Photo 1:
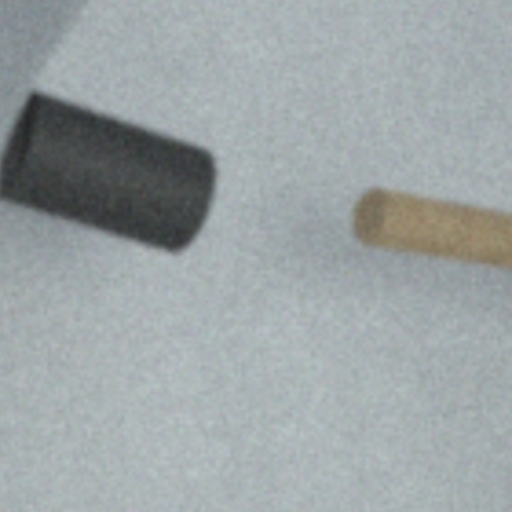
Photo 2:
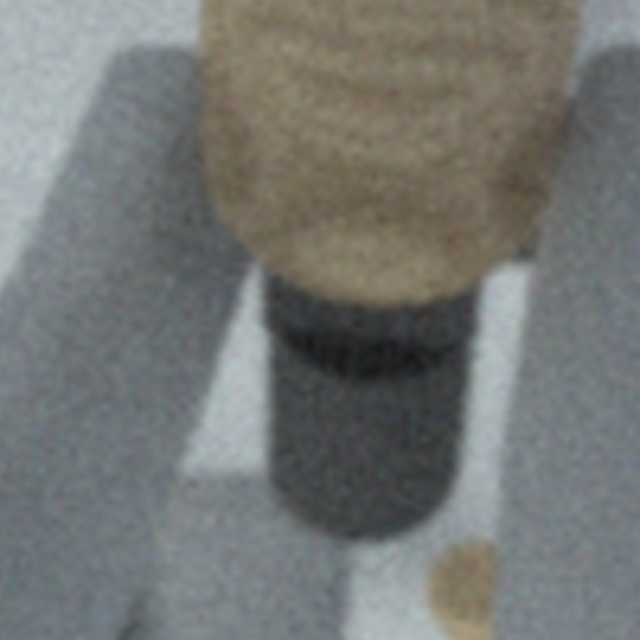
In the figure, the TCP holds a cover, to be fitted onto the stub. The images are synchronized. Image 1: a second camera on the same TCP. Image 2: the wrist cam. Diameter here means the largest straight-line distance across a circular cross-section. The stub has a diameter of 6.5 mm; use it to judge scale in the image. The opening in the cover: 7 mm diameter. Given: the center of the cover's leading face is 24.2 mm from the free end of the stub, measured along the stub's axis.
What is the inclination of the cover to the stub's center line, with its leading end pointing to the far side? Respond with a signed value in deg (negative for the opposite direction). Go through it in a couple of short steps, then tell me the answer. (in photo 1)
If it were straight, the cover would be seen about 54° from end-on
It's seen about 67° from end-on
Its rear end leans 67 - 54 = 13° to the far side, so its leading end points to the near side
Answer: -13
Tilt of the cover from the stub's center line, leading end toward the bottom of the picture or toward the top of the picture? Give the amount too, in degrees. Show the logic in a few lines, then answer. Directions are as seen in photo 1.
Leading end at (191, 202)
10 mm back along its center line: (102, 172)
If it were straight, that would be at (108, 187)
The difference has a component of 13.6 px toward the top of the picture
At about 10.32 px/mm, that's 13.6 / 10.32 = 1.3 mm
Its rear end leans asin(1.3 / 10) = 7° that way, so its leading end points toward the bottom of the picture
Answer: 7° down
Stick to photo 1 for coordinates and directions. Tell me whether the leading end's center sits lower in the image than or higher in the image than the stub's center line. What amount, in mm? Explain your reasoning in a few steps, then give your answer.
Leading end at (191, 202), stub at (368, 216)
Gap along the axis ≈ 24.2 mm
Pushed straight on, it lands at (369, 233)
Its miss has a component of 16.7 px toward the bottom of the picture
Scale that way ≈ 9.31 px/mm
Offset = 16.7 / 9.31 = 1.8 mm
Answer: 1.8 mm lower
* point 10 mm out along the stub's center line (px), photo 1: (297, 203)
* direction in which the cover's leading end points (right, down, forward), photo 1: [0.90, 0.25, 0.35]
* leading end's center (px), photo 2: (364, 459)
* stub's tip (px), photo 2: (472, 583)
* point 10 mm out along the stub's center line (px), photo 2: (444, 537)
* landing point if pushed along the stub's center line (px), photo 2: (443, 581)
